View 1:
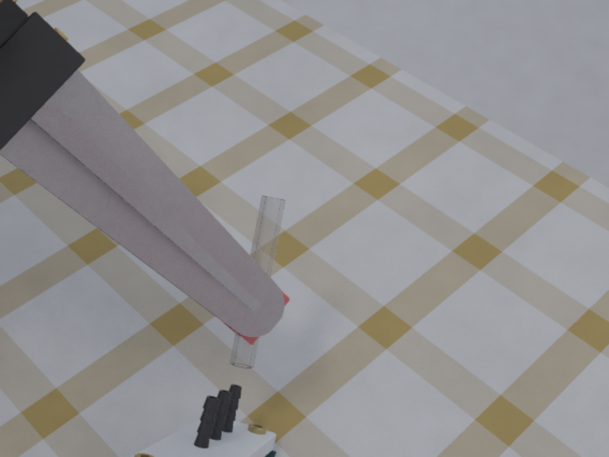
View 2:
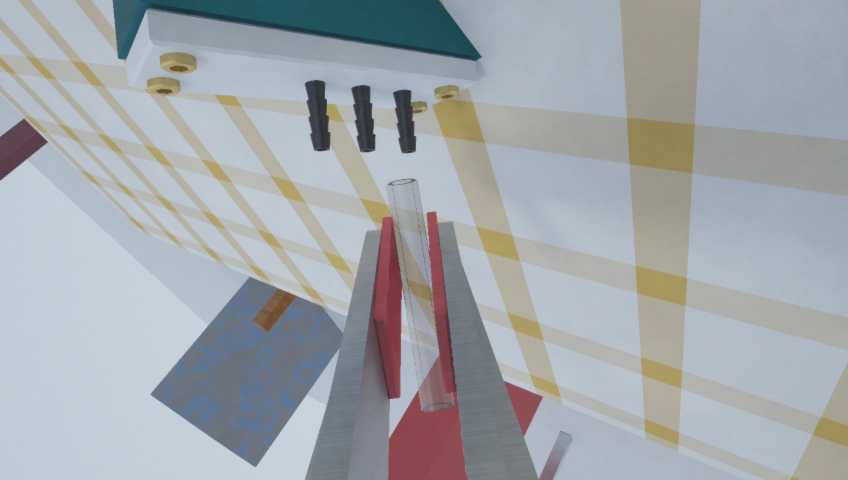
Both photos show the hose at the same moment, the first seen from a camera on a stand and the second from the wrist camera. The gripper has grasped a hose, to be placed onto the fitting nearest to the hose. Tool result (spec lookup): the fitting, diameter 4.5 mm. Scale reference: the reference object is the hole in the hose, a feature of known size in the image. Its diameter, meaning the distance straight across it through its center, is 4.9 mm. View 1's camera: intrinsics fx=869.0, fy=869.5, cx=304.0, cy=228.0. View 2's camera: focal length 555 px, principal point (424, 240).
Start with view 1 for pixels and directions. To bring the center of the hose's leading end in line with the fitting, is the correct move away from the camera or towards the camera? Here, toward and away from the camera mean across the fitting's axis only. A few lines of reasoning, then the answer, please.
View 1: leading end at (241, 365), fitting at (236, 385)
View 2: leading end at (401, 182), fitting at (408, 152)
Let g be the gap along the axis, d the offset away from view 1's camera, and s the offset to the right in view 1
s ≈ 0.1 mm
In view 1 it looks 6.4 mm out along the axis: 0.98 g + 0.21 d = 6.4
In view 2 it looks -2.4 mm across the axis (right is positive): 0.94 d - 0.35 s = -2.4
Solving: g = 7.1 mm, d = -2.5 mm
Final answer: Away

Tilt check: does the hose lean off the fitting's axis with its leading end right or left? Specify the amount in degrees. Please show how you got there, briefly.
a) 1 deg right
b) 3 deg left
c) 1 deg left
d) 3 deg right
Leading end at (241, 365)
50 mm back along its center line: (271, 208)
If it were straight, that would be at (279, 210)
The difference has a component of 7.8 px left
At about 3.21 px/mm, that's 7.8 / 3.21 = 2.4 mm
Its rear end leans asin(2.4 / 50) = 3° that way, so its leading end points right
Final answer: d

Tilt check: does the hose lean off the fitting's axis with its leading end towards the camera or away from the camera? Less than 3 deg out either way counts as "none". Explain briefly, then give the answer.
If it were straight, the hose would be seen about 79° from end-on
It's seen about 81° from end-on
Its rear end leans 81 - 79 = 2° away from the camera, so its leading end points towards the camera
Final answer: none

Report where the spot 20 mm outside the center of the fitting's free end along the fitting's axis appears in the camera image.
(251, 324)

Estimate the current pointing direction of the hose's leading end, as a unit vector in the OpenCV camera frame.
[-0.19, 0.98, -0.01]

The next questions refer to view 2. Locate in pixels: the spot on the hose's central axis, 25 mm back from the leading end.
(418, 285)

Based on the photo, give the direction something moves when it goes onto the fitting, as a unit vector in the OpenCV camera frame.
[-0.11, -0.99, 0.03]

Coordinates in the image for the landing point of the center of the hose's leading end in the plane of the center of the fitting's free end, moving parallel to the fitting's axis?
(398, 152)

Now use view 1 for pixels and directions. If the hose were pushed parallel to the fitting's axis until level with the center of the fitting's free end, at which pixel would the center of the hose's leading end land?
(236, 387)

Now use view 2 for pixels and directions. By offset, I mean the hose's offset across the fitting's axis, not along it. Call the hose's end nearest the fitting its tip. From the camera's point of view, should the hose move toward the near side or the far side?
Toward the far side.

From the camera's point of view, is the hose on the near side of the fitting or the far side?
The near side.

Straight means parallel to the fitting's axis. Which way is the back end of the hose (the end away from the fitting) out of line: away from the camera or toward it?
Toward it

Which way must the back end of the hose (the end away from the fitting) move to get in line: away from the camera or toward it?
Away from the camera
